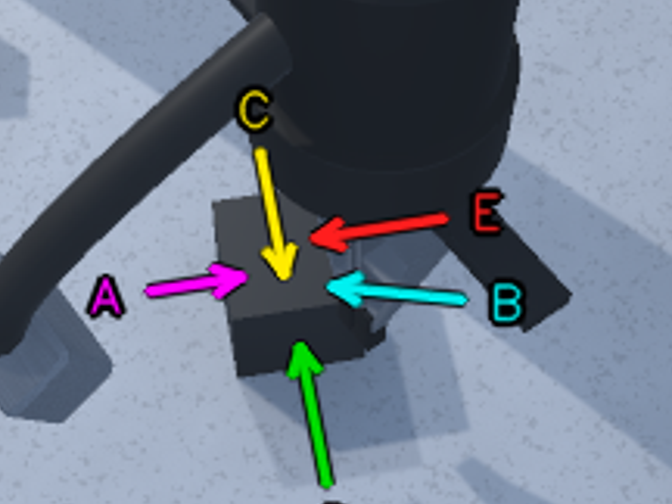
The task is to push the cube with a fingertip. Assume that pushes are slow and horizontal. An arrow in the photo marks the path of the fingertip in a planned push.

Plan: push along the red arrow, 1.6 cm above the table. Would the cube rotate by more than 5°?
Yes
